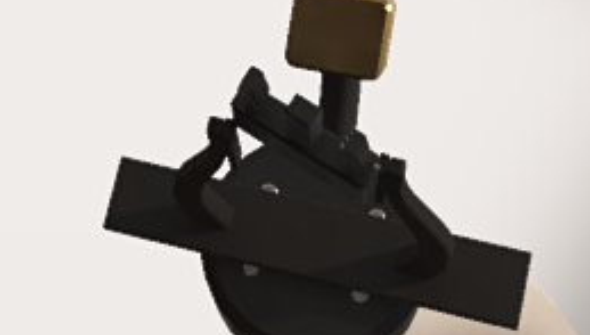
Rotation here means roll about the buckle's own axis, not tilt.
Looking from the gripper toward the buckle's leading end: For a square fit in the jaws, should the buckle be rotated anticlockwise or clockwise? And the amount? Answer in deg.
20° clockwise

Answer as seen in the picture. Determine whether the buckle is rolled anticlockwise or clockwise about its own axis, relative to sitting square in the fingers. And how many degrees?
20° clockwise
